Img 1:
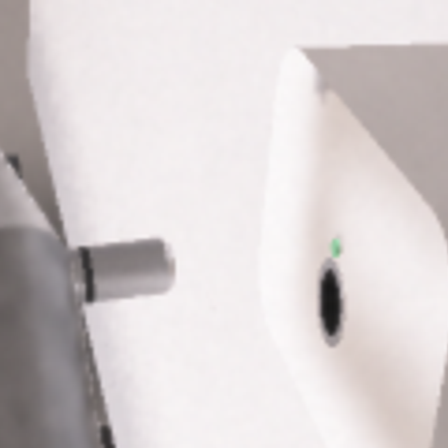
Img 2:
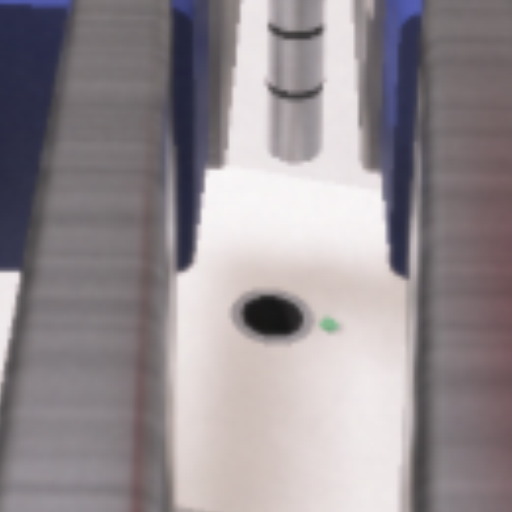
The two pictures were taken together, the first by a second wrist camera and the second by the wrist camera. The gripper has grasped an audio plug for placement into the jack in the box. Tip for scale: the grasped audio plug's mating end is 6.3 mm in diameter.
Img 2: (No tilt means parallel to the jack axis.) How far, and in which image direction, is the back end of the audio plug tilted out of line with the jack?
6° to the left
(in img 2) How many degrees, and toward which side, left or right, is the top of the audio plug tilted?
6 degrees, left
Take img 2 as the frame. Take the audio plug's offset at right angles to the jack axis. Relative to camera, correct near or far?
Near
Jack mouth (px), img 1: (330, 302)
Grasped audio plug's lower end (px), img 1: (172, 264)
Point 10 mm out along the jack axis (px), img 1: (233, 305)
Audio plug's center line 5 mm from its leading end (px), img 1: (126, 269)
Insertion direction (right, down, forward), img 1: [1.00, -0.03, -0.02]
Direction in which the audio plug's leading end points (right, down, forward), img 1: [0.99, -0.13, -0.06]
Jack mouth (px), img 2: (272, 316)
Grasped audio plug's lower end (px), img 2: (293, 154)
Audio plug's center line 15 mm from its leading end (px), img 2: (296, 37)
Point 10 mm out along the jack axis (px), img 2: (283, 241)
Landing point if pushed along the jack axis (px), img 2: (279, 257)
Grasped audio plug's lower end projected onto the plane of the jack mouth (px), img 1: (302, 260)
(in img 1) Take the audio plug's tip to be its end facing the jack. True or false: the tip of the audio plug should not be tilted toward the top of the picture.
True
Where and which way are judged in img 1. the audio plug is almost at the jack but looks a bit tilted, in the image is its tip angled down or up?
its tip is angled up.
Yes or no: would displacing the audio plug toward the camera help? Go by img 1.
Yes
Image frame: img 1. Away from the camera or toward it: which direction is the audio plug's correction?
Toward the camera.
